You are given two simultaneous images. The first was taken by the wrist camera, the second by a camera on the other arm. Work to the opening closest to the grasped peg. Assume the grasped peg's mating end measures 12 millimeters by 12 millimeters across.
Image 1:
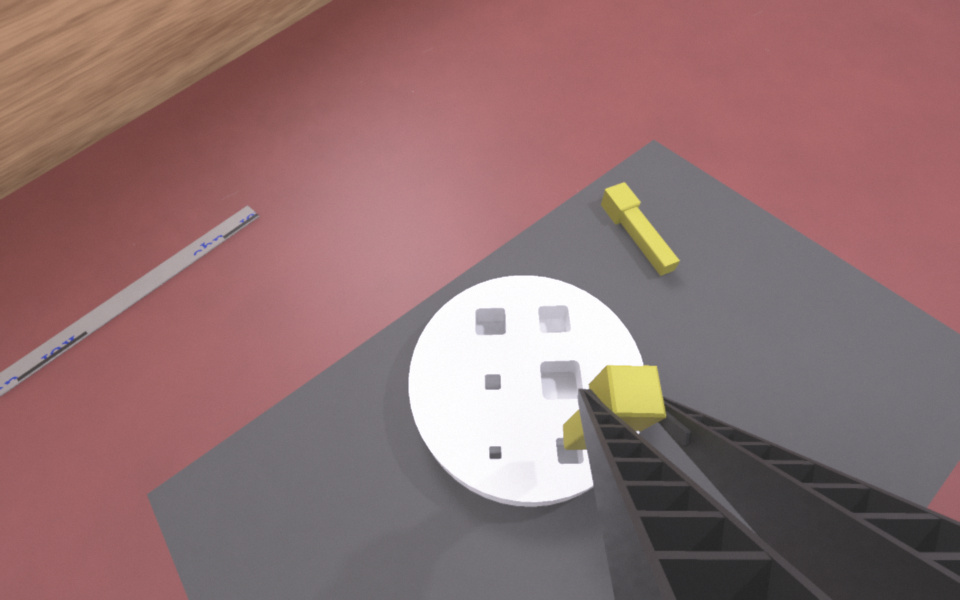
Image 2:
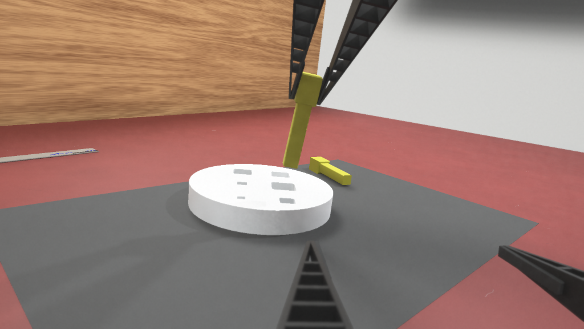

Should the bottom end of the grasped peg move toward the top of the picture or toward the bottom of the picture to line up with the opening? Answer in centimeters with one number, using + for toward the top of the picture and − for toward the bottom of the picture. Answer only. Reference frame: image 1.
0.0

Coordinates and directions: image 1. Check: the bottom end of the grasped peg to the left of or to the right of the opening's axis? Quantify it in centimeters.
left, 0.1 cm

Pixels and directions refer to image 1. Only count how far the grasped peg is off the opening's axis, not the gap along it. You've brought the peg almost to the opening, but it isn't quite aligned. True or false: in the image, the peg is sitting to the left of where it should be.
True

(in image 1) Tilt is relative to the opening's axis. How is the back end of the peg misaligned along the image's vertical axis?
Tilted down

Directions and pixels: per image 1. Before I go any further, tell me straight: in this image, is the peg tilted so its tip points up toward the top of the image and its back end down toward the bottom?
Yes

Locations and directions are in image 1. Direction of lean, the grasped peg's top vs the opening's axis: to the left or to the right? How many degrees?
right, 6°

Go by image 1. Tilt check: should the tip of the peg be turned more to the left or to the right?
right
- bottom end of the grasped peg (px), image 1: [575, 436]
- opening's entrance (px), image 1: [569, 450]
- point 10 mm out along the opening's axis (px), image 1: [572, 446]
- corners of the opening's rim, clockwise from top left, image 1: [555, 437], [581, 436], [584, 463], [558, 464]
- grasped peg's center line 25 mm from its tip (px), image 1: [591, 424]
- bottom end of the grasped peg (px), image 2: [289, 165]
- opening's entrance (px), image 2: [287, 200]
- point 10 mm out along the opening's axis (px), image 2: [288, 189]
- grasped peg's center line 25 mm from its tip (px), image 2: [296, 136]
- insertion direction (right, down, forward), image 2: [-0.11, 0.96, 0.25]
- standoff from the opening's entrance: 3.1 cm
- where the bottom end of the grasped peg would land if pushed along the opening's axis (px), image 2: [285, 200]
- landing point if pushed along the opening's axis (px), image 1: [567, 451]

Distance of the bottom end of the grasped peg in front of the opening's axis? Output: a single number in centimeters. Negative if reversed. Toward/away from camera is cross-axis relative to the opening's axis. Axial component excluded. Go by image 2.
0.1
